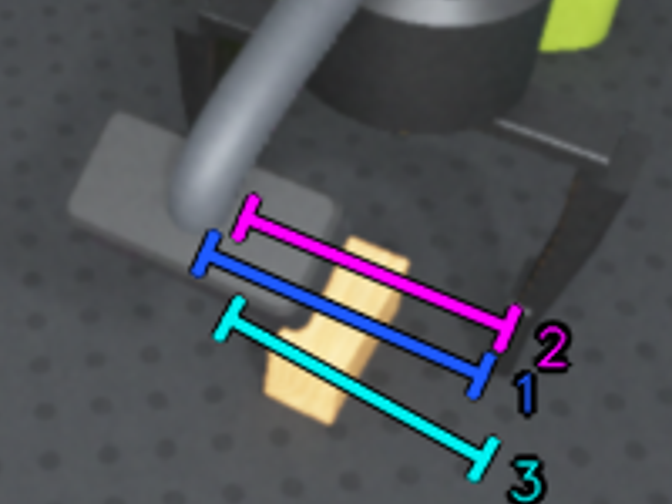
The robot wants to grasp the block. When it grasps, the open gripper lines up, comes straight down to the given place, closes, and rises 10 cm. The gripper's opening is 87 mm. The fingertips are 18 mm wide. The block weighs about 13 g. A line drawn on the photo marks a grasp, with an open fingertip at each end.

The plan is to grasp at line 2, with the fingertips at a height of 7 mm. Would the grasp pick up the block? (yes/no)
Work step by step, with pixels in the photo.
Open fingertips: [245, 217] and [507, 328]
Way in: clear.
The fingers overlap it by 15 mm from their tips.
Width at the pads: 19 mm
Once gripped, the pads press on it head-on.
Weight: about 13 g
Center of mass: [337, 326], 23 mm horizontally from the middle of where it's gripped
The pads can hold that.
Answer: yes
